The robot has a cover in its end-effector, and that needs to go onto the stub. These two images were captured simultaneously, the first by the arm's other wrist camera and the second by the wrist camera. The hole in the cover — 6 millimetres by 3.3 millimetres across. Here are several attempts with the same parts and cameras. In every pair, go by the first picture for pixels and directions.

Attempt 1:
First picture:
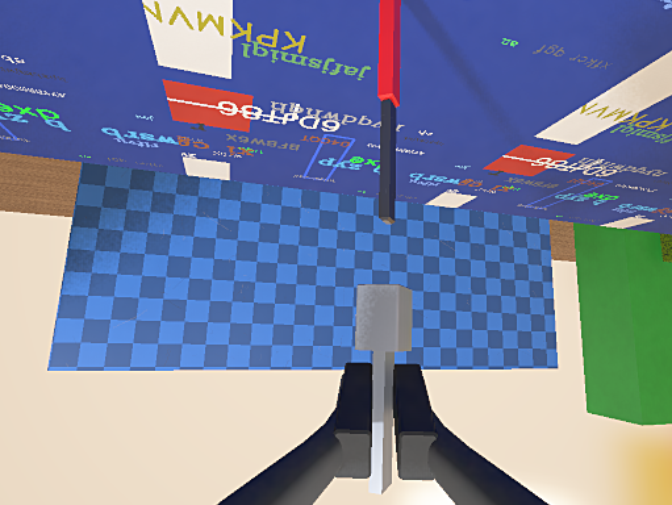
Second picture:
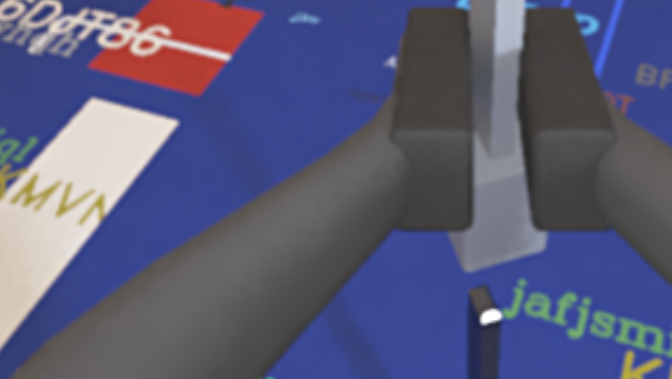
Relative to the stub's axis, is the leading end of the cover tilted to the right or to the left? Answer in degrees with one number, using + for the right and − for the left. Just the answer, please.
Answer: 0.6

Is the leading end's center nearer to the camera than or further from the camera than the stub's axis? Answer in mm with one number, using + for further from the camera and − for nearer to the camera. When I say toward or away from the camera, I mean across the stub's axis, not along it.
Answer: 0.1

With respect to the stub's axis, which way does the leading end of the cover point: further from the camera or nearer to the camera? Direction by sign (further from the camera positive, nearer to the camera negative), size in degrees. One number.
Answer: 0.3

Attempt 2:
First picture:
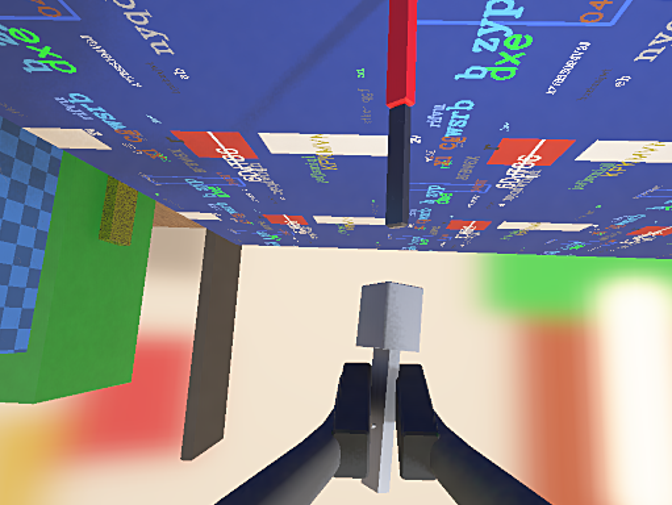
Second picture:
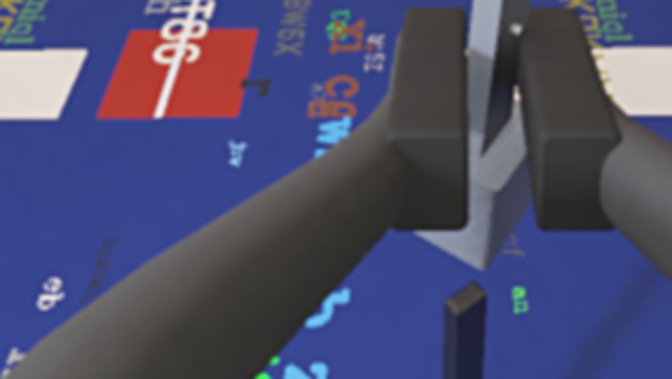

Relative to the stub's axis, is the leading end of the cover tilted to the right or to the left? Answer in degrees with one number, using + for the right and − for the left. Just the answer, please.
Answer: 3.1

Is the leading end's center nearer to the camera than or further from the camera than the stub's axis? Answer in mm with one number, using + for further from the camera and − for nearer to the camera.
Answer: 0.9

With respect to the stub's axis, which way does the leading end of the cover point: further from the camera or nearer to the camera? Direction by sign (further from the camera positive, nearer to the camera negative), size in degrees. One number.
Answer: 3.7

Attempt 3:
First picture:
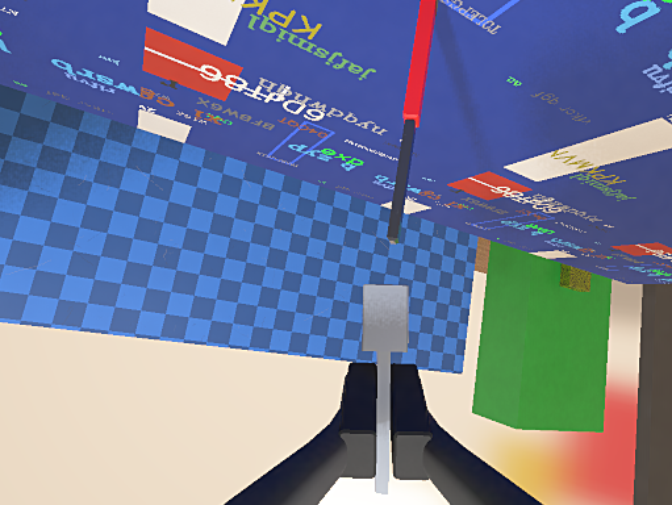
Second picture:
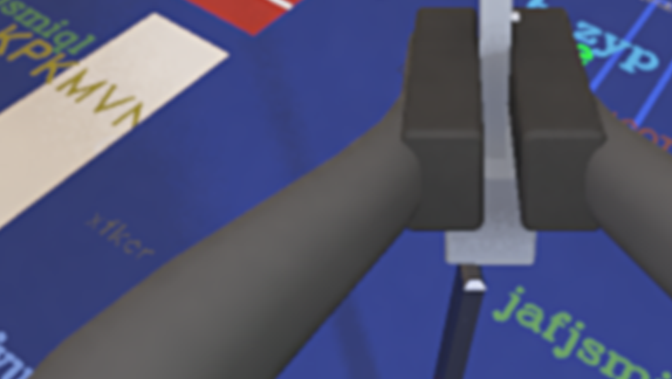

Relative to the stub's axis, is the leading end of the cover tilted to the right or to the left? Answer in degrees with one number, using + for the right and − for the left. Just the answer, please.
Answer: -7.7

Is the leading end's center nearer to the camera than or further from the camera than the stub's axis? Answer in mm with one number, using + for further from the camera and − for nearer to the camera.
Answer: -1.6

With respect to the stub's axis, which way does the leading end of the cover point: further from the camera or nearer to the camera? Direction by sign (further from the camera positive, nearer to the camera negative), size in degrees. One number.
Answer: 0.7

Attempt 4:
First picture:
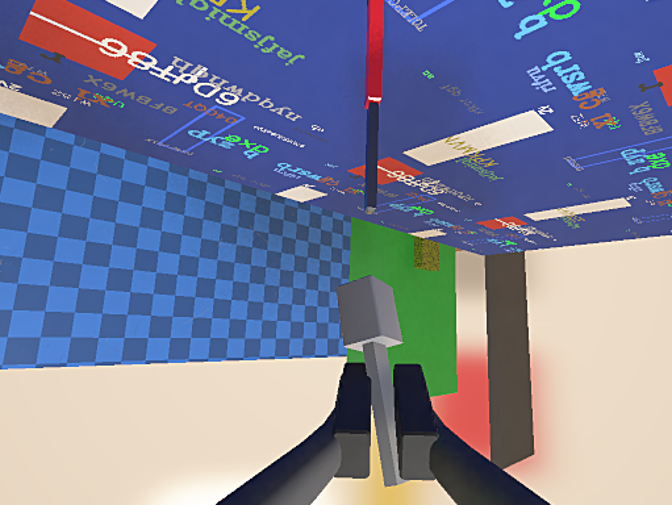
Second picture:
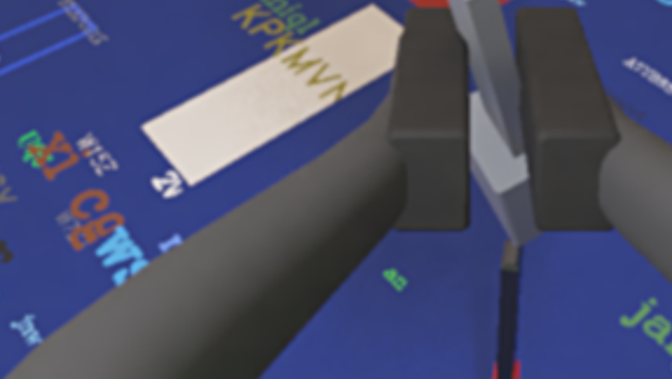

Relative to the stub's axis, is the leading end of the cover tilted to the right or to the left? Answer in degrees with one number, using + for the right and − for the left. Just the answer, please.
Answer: -10.5

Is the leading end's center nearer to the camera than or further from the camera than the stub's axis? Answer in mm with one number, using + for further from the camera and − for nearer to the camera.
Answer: -6.6

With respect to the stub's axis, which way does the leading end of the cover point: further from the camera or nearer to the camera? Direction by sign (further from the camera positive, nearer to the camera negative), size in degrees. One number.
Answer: 14.4

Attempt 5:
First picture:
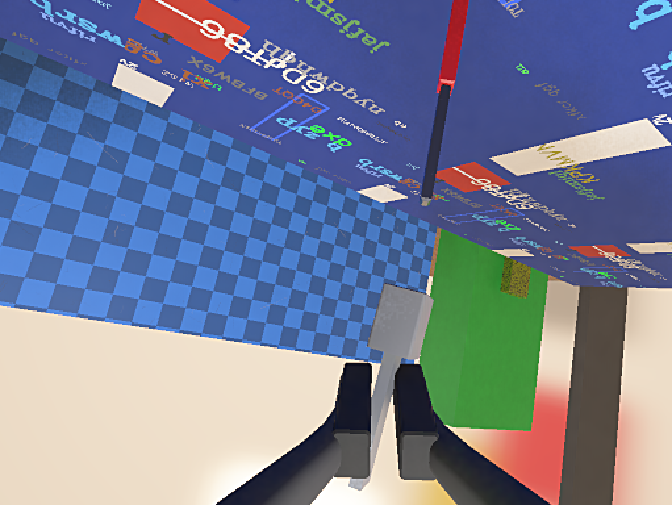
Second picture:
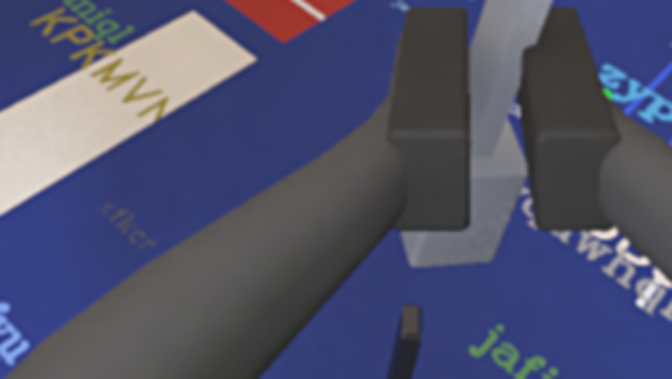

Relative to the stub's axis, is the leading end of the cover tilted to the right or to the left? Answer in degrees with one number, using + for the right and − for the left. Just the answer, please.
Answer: 4.7

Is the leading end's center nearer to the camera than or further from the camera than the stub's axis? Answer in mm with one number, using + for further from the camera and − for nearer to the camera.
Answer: -1.2

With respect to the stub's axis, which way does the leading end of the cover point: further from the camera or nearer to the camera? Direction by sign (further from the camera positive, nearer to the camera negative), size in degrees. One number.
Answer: -2.2
